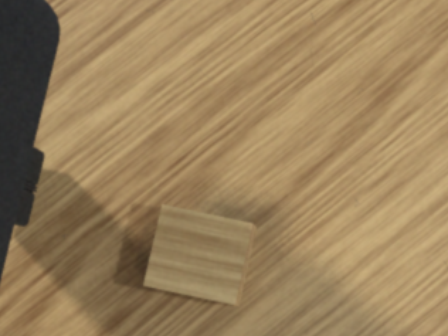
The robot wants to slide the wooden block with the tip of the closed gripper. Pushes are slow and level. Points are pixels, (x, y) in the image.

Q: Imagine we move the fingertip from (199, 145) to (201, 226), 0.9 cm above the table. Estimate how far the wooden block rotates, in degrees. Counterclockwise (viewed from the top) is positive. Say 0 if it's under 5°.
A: 0
